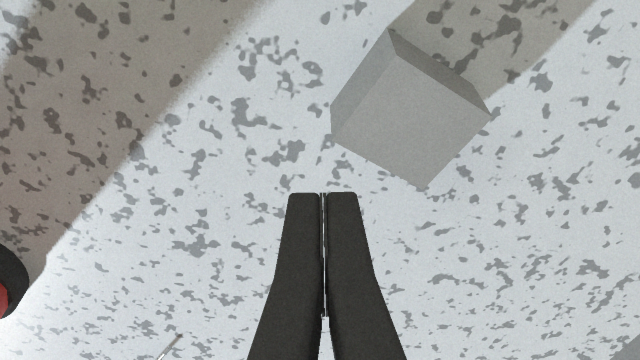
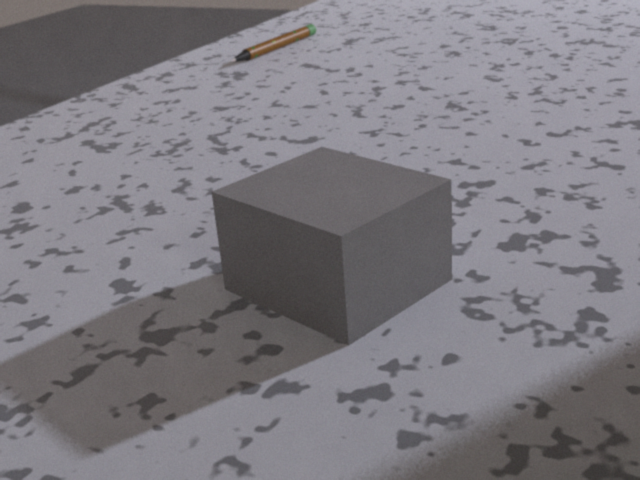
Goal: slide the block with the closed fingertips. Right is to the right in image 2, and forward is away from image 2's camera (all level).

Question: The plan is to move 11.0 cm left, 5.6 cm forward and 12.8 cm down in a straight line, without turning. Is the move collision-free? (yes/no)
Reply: yes
